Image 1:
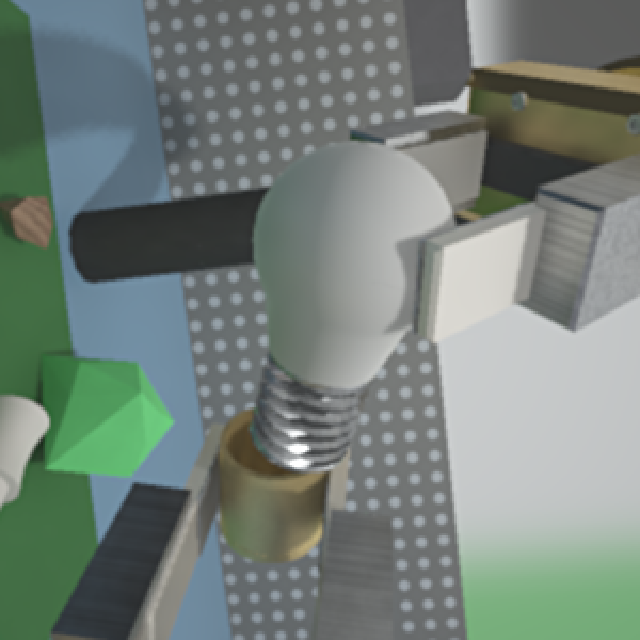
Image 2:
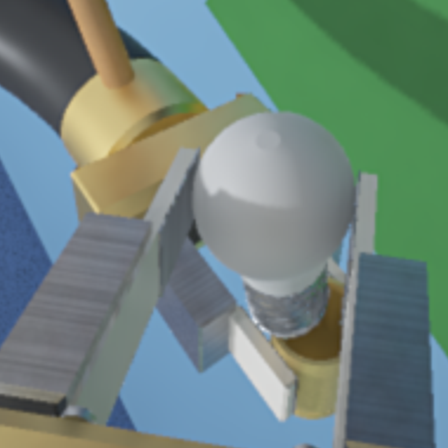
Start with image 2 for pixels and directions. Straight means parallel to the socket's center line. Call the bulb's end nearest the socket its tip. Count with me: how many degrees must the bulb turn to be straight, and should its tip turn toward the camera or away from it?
7 degrees, toward the camera.
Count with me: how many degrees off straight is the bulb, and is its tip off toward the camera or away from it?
7 degrees, away from the camera.
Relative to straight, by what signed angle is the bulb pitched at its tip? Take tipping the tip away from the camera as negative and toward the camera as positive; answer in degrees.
-7°
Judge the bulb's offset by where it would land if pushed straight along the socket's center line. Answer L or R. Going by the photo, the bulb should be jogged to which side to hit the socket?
R
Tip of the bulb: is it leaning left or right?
Right.
